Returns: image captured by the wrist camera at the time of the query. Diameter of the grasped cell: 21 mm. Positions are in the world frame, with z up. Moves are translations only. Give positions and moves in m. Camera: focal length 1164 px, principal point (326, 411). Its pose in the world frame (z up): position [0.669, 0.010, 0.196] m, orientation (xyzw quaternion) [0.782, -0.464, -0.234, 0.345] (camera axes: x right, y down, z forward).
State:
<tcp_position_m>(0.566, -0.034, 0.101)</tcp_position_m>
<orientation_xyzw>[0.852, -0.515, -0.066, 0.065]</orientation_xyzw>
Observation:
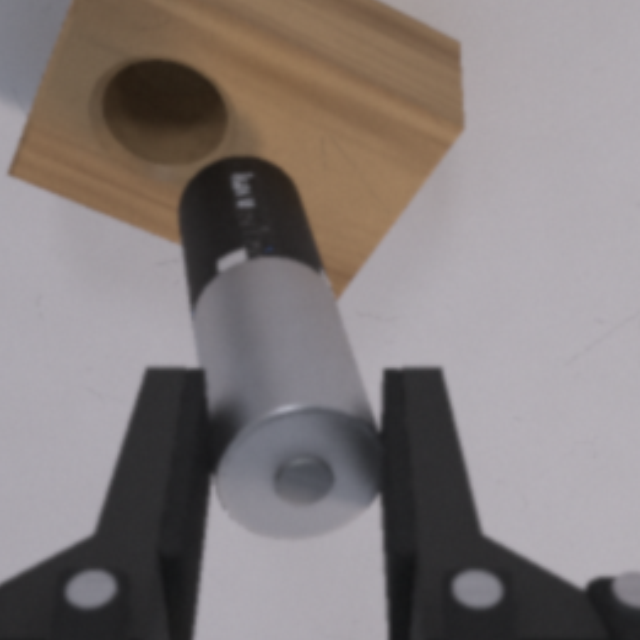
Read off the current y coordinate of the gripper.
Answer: -0.034 m
